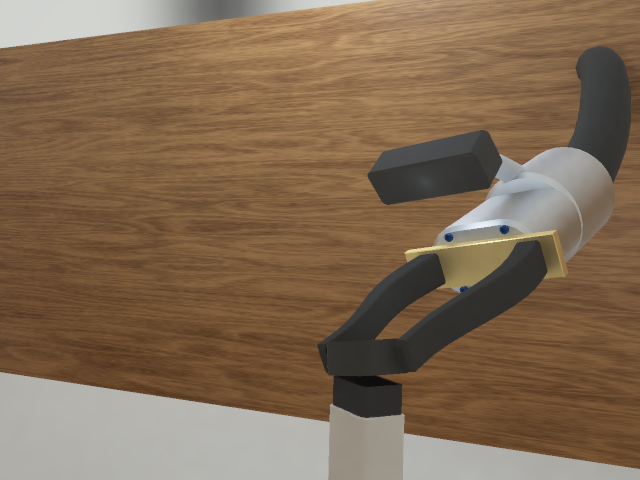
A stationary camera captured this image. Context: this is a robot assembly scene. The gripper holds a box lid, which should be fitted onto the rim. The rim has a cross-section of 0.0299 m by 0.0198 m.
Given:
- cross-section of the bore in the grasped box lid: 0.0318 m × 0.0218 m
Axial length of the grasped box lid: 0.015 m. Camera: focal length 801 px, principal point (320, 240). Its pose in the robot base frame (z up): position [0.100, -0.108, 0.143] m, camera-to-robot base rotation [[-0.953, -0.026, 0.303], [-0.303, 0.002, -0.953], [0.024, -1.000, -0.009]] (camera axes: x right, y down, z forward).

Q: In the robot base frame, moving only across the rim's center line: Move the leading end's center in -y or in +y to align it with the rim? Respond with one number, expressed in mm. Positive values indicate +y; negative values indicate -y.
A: -0.3
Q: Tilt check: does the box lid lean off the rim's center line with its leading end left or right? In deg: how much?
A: right, 5°
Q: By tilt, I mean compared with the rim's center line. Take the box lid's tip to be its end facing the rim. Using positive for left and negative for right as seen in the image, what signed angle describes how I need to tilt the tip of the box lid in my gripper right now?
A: 5°
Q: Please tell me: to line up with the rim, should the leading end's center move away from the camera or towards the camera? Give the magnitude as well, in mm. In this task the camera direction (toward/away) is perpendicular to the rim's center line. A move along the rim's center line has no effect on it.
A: Unclear from this view: probably between 5.0 mm towards and 6.0 mm away. A closer look or another angle would help.
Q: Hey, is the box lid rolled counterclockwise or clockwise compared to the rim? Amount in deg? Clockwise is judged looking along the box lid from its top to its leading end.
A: counterclockwise, 2°
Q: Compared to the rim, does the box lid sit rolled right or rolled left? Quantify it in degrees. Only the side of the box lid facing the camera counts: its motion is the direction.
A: right, 2°
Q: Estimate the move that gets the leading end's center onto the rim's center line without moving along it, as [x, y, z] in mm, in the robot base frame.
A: [0.2, -0.3, 0.0]
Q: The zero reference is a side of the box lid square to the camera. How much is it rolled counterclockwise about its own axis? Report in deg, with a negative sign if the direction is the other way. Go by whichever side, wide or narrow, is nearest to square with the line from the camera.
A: 32
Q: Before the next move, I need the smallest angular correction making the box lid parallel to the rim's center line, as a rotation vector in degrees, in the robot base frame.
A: [-6, -6, 0]
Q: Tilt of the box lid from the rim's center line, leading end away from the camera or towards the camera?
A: towards
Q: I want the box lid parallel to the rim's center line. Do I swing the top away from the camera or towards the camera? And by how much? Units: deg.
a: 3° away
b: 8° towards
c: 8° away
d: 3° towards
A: b
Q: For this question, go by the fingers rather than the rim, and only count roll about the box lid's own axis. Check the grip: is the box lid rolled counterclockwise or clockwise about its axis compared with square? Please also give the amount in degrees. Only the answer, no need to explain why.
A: clockwise, 21°
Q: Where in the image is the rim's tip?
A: (367, 380)
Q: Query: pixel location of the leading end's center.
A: (367, 374)
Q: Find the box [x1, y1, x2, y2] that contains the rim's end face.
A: [331, 373, 405, 388]
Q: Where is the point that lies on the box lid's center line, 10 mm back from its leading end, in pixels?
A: (366, 350)
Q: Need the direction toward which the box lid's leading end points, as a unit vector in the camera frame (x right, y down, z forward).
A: [0.05, 0.99, -0.13]
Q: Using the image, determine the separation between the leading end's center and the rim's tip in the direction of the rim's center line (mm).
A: 2.8 mm
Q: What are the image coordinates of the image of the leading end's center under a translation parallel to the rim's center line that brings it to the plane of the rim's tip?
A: (367, 380)
